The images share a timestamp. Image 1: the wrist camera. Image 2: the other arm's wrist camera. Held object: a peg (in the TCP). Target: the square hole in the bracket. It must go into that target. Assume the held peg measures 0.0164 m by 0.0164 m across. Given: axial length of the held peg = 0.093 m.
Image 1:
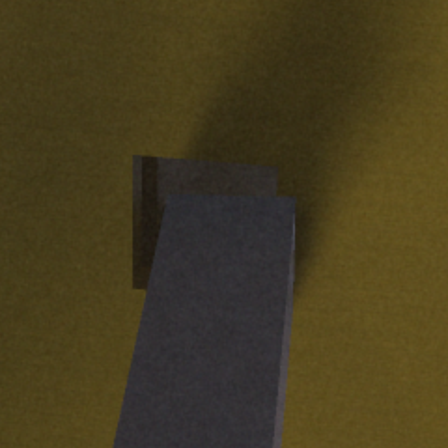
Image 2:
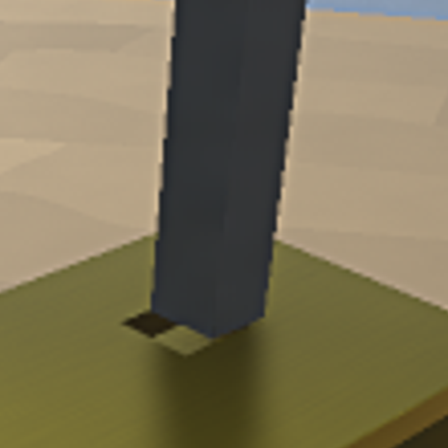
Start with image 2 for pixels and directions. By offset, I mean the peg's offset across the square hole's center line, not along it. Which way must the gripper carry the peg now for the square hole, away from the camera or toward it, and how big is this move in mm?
Toward the camera, 1.4 mm.
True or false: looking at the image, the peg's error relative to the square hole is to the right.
True
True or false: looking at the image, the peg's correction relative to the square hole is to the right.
False
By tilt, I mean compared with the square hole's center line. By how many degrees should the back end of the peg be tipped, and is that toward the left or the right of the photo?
4°, toward the left.
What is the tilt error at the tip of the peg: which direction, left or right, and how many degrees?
Left, 4°
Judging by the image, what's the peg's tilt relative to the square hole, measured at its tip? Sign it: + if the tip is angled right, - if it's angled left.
-4°
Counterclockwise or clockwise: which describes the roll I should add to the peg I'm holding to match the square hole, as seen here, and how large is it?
Clockwise, 2°.
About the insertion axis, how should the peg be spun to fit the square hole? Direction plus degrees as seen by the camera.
CW 2°
